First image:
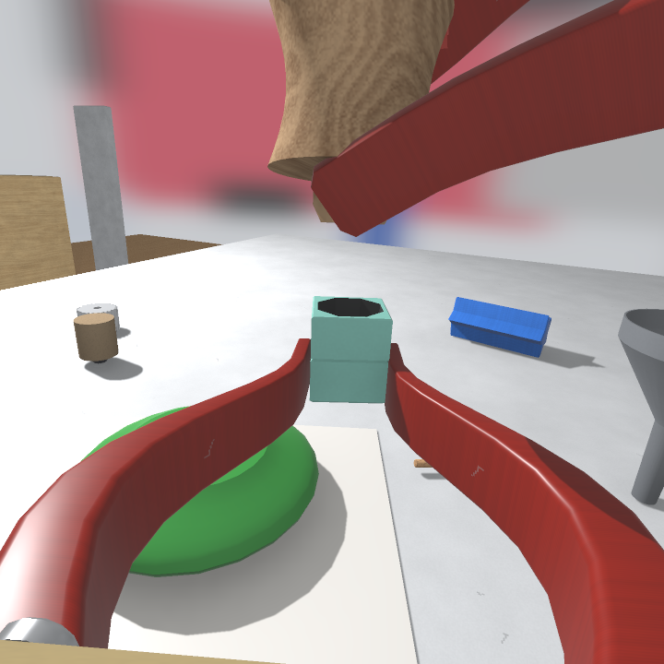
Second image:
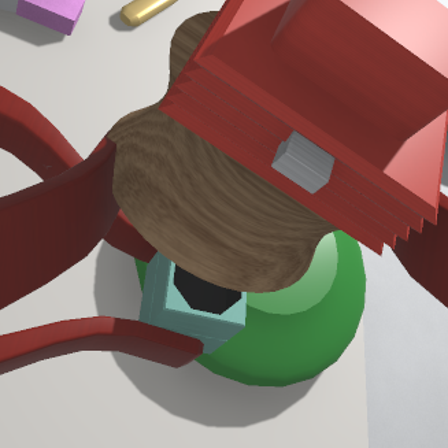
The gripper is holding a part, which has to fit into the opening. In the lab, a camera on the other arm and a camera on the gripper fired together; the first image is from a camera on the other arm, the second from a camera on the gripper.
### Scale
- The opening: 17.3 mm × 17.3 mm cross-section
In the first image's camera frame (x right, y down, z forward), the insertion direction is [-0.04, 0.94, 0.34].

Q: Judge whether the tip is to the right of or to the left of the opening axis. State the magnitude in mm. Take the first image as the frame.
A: Left, 0.4 mm

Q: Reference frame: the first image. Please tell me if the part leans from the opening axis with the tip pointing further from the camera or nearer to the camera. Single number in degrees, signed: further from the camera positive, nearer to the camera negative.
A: -6

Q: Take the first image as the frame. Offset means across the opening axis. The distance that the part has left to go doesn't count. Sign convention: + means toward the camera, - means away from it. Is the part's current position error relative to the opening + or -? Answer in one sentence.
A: The error is +.

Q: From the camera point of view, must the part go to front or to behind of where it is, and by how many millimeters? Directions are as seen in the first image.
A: To behind, 12.6 mm

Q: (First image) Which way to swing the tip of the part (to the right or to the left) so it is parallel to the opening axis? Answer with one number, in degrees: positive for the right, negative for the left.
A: 0

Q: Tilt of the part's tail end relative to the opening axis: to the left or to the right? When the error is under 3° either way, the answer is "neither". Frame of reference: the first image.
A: neither
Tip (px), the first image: [352, 223]
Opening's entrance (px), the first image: [349, 306]
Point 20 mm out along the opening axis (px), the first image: [354, 230]
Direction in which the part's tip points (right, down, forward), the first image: [-0.04, 0.97, 0.25]
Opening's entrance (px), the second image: [209, 276]
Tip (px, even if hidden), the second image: [192, 216]
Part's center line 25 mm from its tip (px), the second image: [252, 158]
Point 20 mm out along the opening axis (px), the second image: [242, 242]
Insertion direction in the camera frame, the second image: [-0.38, 0.56, 0.74]
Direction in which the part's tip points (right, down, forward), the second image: [-0.47, 0.52, 0.71]
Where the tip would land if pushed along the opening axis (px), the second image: [159, 259]
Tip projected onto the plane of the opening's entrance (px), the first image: [347, 321]

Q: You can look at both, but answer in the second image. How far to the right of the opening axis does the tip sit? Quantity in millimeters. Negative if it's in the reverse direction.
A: -12.5

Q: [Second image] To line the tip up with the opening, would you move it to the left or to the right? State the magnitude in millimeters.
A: Right, 12.5 mm
